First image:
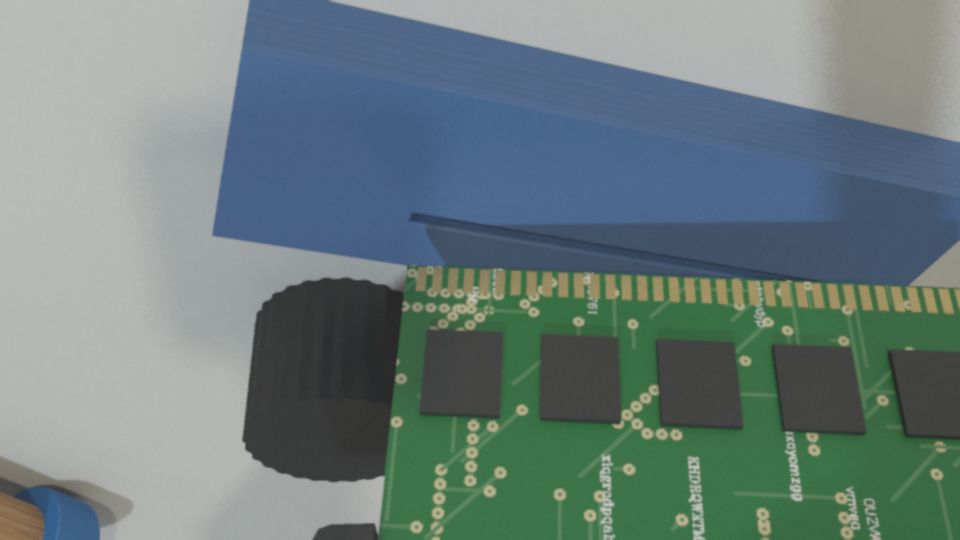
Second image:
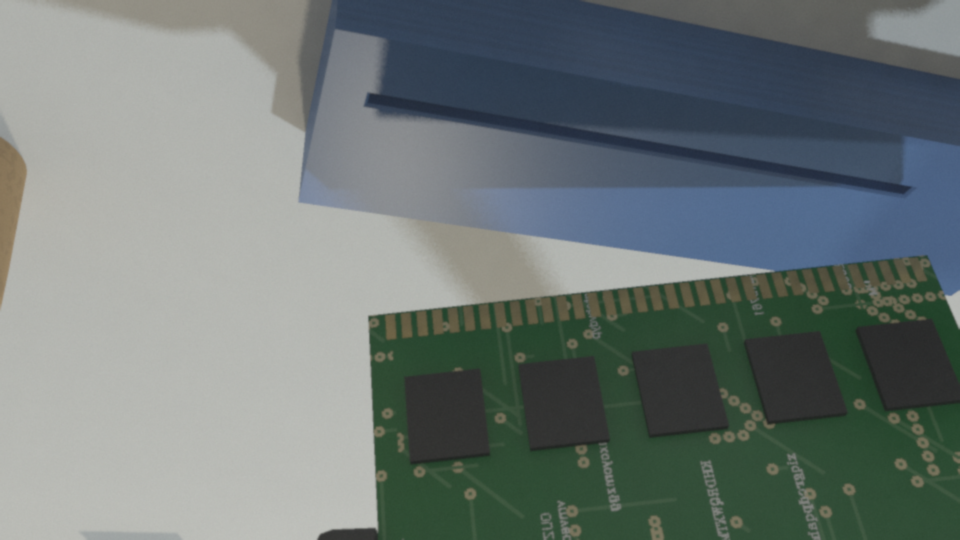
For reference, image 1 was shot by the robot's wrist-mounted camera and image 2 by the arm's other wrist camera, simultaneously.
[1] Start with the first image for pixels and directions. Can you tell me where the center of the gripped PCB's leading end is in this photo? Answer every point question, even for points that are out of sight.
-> (690, 279)
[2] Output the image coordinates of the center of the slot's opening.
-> (653, 259)
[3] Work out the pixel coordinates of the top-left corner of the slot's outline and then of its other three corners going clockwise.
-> (421, 215), (862, 289), (854, 296), (417, 224)
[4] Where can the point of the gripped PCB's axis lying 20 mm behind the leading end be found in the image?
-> (702, 423)
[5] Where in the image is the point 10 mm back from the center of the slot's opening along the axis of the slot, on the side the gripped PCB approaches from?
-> (664, 315)
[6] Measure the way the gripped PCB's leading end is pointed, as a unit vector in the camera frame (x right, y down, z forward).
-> [0.05, -0.84, 0.54]
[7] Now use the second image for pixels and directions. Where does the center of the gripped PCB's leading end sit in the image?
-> (648, 287)
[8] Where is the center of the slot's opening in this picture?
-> (658, 149)
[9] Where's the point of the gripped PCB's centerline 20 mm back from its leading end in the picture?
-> (682, 428)
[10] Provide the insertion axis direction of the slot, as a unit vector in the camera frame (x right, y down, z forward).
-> [-0.01, -0.87, 0.50]
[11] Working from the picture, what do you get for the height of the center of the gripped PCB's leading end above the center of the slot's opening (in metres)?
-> 0.013
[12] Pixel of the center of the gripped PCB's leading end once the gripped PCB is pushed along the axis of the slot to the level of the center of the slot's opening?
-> (639, 205)
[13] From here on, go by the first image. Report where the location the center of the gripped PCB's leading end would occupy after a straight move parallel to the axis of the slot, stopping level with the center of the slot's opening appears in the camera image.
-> (674, 203)
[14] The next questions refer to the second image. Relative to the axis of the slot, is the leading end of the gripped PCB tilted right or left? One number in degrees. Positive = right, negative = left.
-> -6
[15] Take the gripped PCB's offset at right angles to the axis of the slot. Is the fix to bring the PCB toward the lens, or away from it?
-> Toward the lens, 12 mm.
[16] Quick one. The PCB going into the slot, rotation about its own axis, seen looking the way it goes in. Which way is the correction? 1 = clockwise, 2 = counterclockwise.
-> 1
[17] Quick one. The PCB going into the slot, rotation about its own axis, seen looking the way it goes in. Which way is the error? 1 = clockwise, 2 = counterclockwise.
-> 2
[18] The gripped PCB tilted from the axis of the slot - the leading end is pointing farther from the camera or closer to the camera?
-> farther
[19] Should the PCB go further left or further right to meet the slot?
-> right
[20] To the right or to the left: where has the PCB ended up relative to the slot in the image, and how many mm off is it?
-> To the left, 3 mm
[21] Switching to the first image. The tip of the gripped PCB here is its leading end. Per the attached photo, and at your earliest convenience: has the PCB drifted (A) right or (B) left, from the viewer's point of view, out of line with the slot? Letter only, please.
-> A
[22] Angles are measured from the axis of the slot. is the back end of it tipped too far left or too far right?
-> left
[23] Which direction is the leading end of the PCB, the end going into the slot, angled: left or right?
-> right
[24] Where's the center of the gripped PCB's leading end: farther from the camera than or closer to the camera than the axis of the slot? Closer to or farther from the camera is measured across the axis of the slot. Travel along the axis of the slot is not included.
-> closer
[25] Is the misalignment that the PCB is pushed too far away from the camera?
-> No
